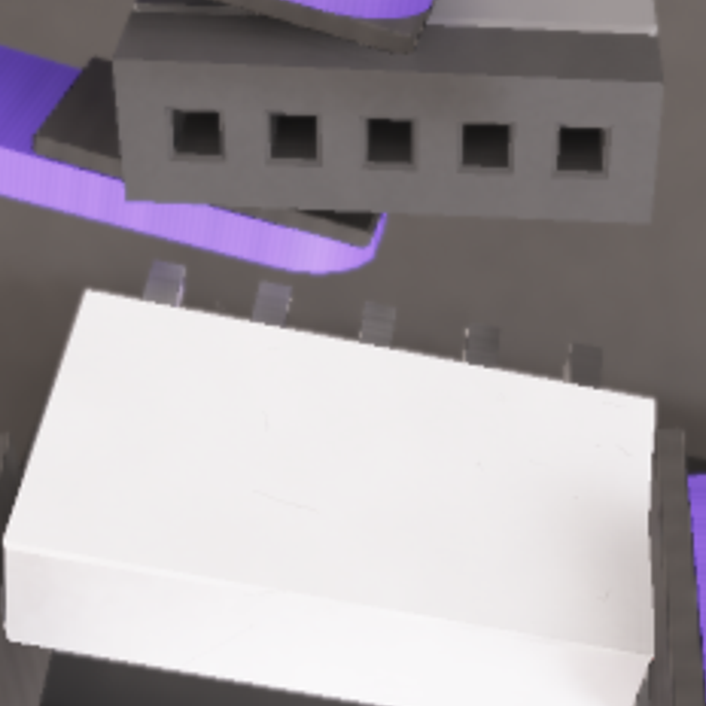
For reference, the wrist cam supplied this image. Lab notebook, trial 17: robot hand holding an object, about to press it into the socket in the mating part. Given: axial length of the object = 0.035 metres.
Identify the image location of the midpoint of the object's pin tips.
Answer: (378, 316)
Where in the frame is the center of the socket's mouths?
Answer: (389, 143)
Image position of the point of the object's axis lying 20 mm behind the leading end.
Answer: (350, 494)
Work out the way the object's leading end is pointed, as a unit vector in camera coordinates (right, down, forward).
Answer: [0.04, -0.72, 0.69]
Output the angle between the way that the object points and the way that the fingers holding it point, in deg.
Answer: 3
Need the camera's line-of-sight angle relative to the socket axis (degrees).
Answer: 26
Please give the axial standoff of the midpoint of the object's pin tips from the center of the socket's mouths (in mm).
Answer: 21.0
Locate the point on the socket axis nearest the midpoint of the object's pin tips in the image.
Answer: (374, 268)
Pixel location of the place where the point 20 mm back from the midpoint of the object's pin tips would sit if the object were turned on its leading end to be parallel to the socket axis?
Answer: (361, 467)
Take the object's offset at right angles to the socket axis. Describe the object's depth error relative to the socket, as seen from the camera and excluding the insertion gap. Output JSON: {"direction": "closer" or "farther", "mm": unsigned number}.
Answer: {"direction": "farther", "mm": 4.1}
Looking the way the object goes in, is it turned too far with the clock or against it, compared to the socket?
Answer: With it
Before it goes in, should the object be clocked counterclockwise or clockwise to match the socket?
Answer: counterclockwise
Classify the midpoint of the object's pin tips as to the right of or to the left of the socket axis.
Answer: right
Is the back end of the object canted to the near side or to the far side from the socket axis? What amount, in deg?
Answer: 7° to the far side
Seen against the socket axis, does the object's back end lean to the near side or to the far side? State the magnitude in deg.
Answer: 7° to the far side
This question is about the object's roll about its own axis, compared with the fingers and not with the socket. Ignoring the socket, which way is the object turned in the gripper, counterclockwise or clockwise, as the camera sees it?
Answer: It's turned clockwise in the gripper.
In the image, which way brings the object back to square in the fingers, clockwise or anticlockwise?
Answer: anticlockwise
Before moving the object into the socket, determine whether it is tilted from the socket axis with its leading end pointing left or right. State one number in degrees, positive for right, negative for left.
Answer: 2
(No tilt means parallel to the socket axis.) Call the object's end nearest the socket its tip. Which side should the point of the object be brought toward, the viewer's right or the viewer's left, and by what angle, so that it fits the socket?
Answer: The viewer's left, 2°
